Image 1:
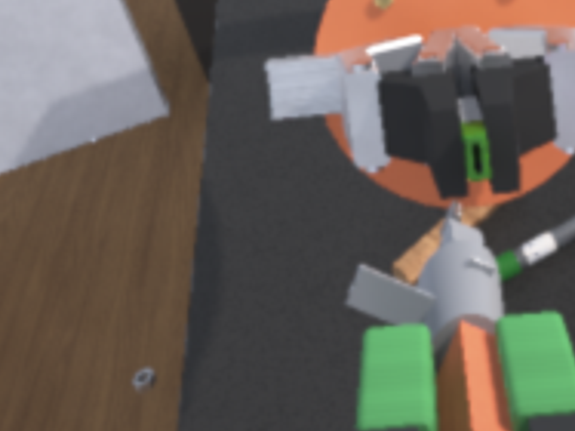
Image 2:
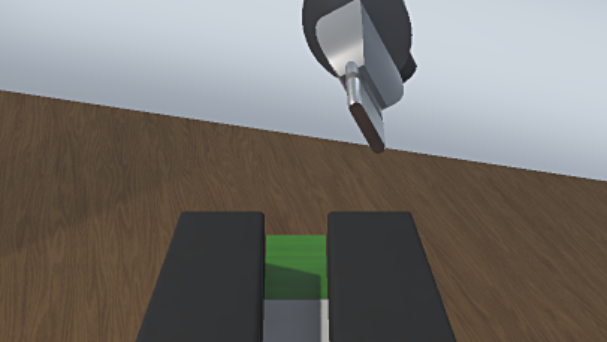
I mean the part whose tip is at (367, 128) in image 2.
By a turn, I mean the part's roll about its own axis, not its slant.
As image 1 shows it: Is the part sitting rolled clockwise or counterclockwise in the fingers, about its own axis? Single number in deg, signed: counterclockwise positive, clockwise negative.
-29

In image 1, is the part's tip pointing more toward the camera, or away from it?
away

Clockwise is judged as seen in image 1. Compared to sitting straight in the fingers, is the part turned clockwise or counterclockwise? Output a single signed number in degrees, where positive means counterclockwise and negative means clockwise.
-29

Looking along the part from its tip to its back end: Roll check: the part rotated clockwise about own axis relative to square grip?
no

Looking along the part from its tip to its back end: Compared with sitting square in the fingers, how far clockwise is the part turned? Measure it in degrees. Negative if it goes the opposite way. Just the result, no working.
-29
